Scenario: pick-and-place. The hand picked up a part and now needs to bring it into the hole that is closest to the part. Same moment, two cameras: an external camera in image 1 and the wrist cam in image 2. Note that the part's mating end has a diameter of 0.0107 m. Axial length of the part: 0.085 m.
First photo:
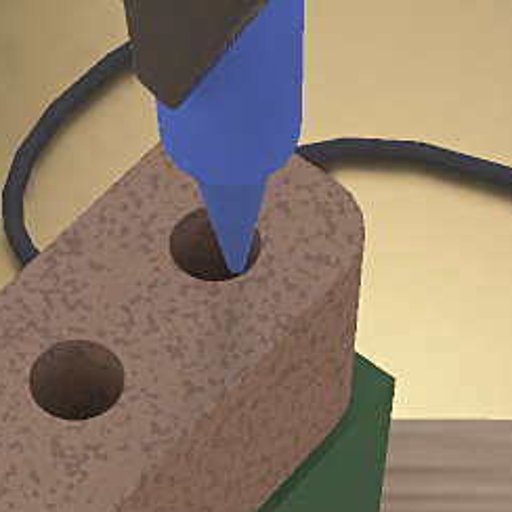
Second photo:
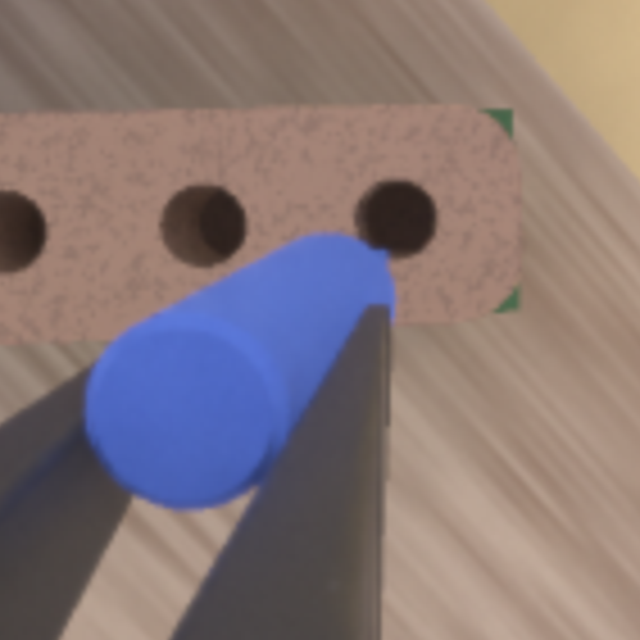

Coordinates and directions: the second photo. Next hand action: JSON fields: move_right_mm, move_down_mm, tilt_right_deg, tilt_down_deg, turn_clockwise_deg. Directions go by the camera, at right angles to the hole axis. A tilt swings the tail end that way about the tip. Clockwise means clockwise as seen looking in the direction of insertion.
{"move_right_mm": 2.0, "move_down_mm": -5.2, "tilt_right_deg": 8, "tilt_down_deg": -6, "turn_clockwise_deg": 0}
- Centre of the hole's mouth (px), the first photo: (215, 243)
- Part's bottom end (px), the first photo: (236, 265)
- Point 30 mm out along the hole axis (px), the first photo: (212, 81)
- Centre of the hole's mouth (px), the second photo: (396, 219)
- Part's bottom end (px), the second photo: (381, 257)
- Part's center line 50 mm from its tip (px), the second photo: (294, 326)
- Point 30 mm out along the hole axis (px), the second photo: (392, 222)
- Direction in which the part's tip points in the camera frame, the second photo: [-0.03, -0.09, 1.00]
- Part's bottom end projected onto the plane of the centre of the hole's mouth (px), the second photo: (381, 257)
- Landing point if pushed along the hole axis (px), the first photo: (236, 276)
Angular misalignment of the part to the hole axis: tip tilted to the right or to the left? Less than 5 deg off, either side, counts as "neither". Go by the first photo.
neither
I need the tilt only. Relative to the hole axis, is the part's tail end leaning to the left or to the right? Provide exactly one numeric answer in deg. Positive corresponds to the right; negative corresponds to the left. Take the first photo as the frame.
-1
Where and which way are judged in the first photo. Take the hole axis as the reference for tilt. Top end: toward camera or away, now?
toward
